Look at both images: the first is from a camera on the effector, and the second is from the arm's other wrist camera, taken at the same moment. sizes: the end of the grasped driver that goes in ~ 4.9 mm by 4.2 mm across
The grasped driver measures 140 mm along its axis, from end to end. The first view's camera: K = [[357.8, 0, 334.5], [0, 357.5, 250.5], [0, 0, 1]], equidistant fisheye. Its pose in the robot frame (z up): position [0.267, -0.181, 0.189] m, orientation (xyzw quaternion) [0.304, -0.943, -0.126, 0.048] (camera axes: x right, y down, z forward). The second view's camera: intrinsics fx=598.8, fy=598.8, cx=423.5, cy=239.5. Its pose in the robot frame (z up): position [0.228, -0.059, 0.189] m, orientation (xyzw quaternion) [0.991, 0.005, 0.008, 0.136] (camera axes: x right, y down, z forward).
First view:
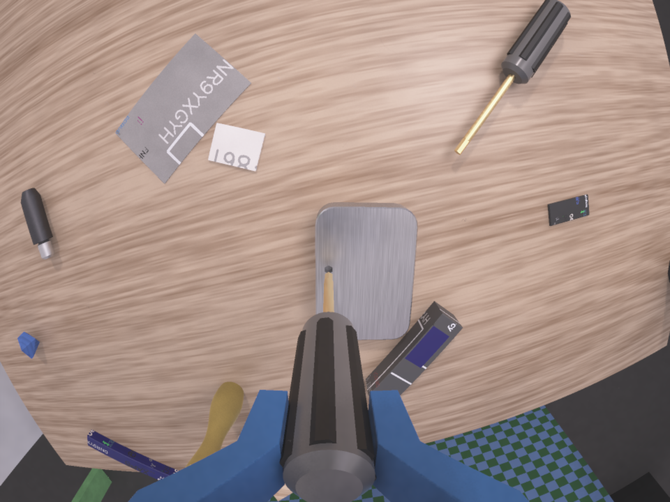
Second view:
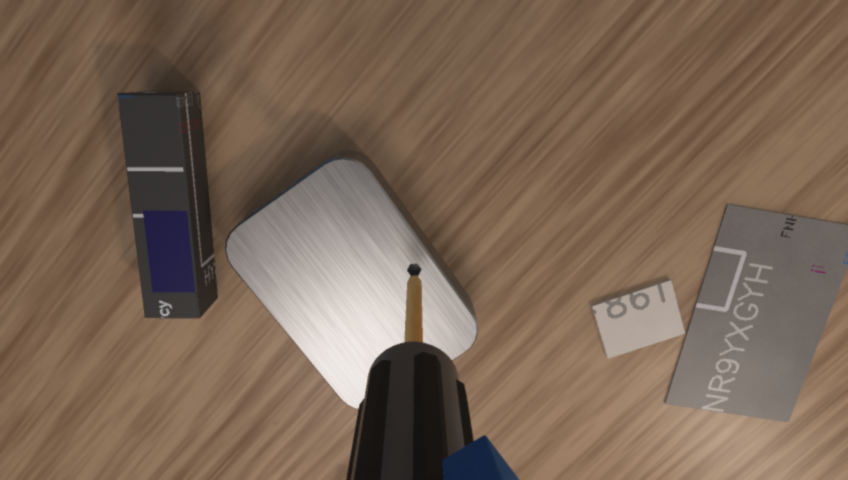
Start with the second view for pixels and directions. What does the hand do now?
It's lined up and straight, so slide it straight in.
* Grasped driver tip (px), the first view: [328, 275]
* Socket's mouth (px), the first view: [328, 269]
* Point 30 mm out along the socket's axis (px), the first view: [328, 288]
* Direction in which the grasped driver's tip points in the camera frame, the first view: [-0.02, -0.27, 0.96]
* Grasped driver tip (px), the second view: [414, 281]
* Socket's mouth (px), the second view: [414, 269]
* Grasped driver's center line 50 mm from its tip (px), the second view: [413, 347]
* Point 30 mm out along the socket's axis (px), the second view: [414, 301]
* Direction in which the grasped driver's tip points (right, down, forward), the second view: [-0.01, -0.27, 0.96]
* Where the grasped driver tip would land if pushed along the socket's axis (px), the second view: [414, 270]
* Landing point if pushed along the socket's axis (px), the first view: [328, 269]

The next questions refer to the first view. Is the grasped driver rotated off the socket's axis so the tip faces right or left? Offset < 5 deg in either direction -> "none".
none

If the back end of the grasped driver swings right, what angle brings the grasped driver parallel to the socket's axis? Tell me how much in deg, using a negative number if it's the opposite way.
0
